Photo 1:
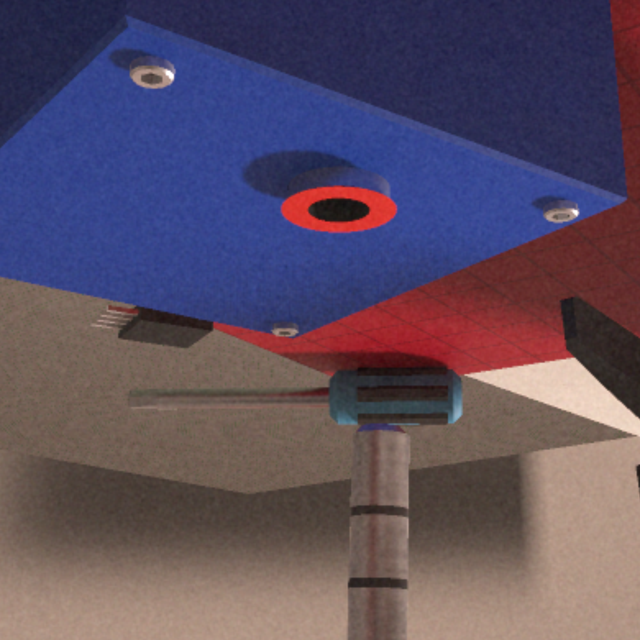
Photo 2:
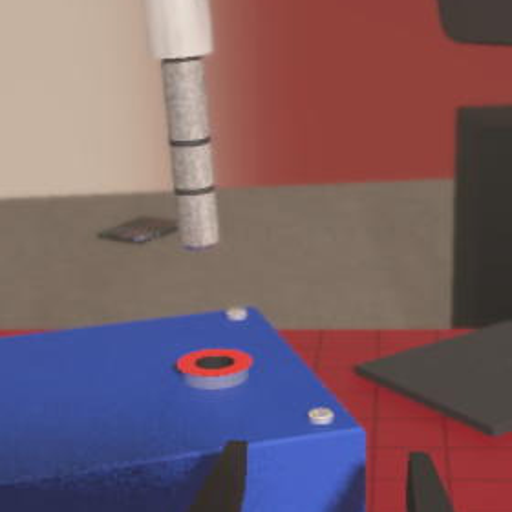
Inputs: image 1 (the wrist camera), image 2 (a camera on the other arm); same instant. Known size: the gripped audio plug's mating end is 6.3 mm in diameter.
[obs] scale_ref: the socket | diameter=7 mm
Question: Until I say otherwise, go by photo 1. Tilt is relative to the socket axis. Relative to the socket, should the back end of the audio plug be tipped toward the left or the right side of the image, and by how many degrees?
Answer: Toward the right side, 2 degrees

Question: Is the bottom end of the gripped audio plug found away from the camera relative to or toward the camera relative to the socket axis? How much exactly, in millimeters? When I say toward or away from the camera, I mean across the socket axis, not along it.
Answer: 8 mm away

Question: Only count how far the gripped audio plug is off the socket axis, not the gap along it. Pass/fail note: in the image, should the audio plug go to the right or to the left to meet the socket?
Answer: To the left

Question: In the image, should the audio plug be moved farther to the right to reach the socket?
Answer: No

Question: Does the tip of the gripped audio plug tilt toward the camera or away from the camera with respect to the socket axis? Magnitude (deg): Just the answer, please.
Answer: 2° toward

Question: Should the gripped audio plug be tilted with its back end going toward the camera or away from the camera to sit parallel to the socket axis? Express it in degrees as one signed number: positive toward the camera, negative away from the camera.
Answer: 2

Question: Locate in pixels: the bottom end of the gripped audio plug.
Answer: (381, 427)

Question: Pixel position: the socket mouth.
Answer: (338, 210)

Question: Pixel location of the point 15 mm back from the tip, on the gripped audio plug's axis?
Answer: (378, 565)

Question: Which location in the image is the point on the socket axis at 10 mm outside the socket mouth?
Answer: (338, 294)

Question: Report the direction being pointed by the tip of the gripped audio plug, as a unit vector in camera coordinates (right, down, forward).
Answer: [0.03, -0.95, 0.31]

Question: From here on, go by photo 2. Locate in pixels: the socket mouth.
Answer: (214, 362)

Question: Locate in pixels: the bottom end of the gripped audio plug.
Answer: (199, 246)

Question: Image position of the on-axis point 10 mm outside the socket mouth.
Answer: (211, 307)

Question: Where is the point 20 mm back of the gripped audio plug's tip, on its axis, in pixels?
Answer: (187, 120)

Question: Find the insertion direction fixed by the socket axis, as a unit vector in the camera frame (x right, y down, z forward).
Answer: [0.03, 0.92, 0.38]

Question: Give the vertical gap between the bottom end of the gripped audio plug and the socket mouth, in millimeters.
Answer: 23

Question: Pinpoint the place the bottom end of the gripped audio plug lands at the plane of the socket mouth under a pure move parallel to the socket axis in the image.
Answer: (207, 381)

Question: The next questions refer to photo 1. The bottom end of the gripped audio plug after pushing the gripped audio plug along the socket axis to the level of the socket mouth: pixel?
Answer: (379, 235)
